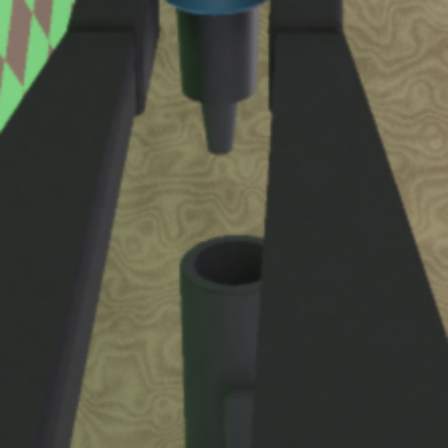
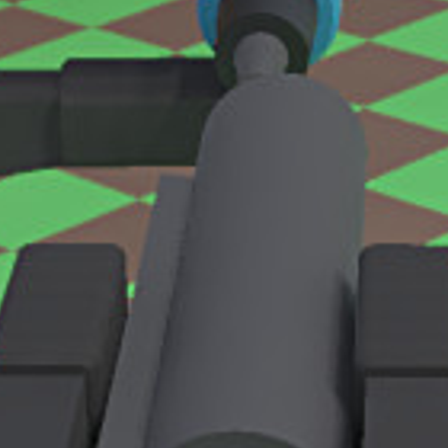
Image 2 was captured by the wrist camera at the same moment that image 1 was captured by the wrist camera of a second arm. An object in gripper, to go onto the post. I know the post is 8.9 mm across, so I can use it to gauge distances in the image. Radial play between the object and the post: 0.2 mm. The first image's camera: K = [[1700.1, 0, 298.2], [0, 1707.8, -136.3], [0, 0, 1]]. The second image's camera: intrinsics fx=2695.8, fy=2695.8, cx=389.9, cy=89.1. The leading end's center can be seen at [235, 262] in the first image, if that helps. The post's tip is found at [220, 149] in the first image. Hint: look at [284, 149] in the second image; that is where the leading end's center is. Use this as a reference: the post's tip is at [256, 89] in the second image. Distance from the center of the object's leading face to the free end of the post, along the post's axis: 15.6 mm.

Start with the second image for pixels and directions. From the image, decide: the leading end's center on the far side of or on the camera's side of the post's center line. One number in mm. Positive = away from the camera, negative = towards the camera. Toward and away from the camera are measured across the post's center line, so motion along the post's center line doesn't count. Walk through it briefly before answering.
The second image: leading end at [284, 149], post at [256, 89]
The first image: leading end at [235, 262], post at [220, 149]
Let g be the gap along the axis, d the offset away from the second image's camera, and s the offset to the right in the second image
s ≈ 2.8 mm
In the second image it looks 4.2 mm out along the axis: 0.37 g + 0.93 d - 0.02 s = 4.2
In the first image it looks 12.4 mm out along the axis: 0.89 g + 0.04 d - 0.46 s = 12.4
Solving: g = 15.5 mm, d = -1.6 mm
So: -1.6

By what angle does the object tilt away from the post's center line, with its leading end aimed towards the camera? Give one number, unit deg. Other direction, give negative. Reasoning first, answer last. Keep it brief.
Leading end at [284, 149]
30 mm back along its center line: [263, 326]
If it were straight, that would be at [262, 328]
The difference has a component of 2.3 px towards the camera
At about 13.85 px/mm, that's 2.3 / 13.85 = 0.2 mm
Its back end leans asin(0.2 / 30) = 0° that way
So: 0

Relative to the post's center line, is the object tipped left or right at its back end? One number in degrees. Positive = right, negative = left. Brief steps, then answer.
Leading end at [284, 149]
30 mm back along its center line: [263, 326]
If it were straight, that would be at [262, 328]
The difference has a component of 0.4 px right
At about 15.45 px/mm, that's 0.4 / 15.45 = 0.0 mm
Its back end leans asin(0.0 / 30) = 0° that way
So: 0
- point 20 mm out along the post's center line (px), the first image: [223, 312]
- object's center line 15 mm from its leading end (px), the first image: [237, 378]
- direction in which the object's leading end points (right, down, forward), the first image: [-0.01, -0.95, -0.31]
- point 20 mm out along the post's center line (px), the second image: [241, 188]
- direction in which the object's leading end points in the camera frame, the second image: [0.01, -0.36, 0.93]
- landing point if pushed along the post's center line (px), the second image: [293, 74]
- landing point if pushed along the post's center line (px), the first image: [233, 136]

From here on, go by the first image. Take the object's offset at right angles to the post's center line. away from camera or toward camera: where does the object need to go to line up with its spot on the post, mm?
toward camera, 2.9 mm

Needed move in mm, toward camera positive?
2.9 mm
